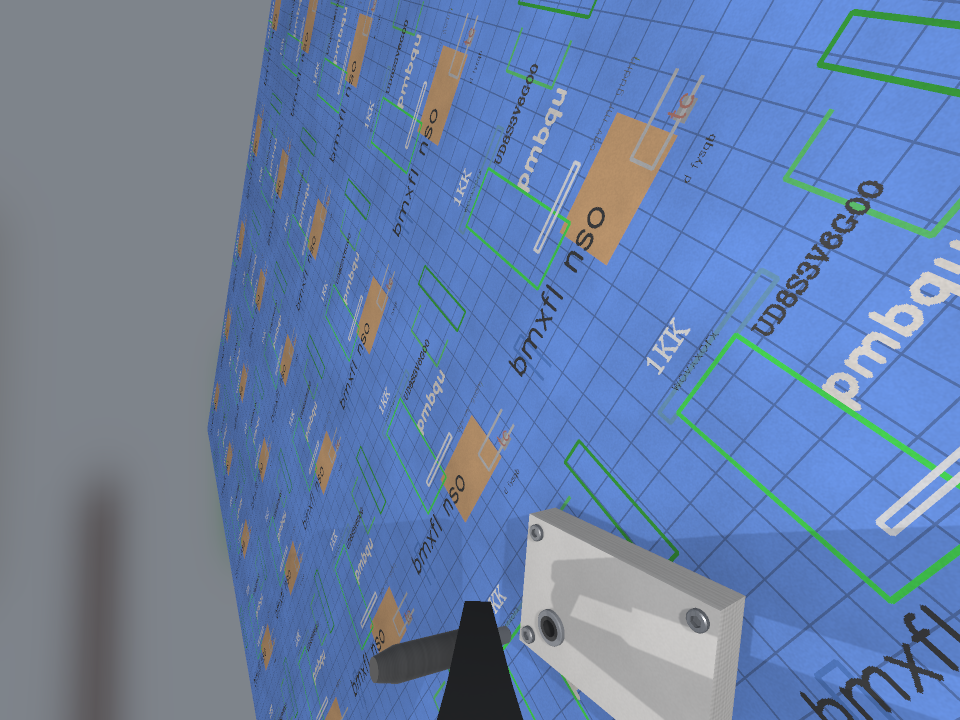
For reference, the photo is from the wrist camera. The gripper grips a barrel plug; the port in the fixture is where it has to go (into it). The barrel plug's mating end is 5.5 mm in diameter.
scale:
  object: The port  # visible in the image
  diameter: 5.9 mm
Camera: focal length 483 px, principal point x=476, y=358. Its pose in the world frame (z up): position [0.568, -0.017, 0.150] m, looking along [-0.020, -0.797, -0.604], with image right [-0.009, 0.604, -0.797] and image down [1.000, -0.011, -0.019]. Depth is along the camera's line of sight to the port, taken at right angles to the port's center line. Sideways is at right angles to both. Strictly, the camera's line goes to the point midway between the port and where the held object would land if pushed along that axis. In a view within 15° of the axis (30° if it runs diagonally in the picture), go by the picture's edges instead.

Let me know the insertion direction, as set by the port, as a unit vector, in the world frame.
[0.00, 0.00, -1.00]

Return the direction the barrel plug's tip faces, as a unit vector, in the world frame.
[0.09, 0.05, -0.99]

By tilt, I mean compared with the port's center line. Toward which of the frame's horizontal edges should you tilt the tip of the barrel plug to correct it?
Toward the top edge

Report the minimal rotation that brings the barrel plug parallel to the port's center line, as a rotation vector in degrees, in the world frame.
[-3, 5, 0]

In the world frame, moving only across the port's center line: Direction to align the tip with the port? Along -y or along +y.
+y
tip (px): x=507, y=634
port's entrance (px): x=548, y=628
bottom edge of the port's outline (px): x=552, y=637
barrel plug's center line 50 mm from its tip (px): x=374, y=669
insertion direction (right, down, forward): [0.80, 0.02, 0.60]
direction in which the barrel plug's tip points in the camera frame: [0.82, 0.11, 0.56]
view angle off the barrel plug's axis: 54 deg
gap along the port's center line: 19.6 mm
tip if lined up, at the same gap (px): x=509, y=646
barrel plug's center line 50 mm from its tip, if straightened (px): x=377, y=690
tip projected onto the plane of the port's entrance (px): x=547, y=617
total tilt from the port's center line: 6 deg
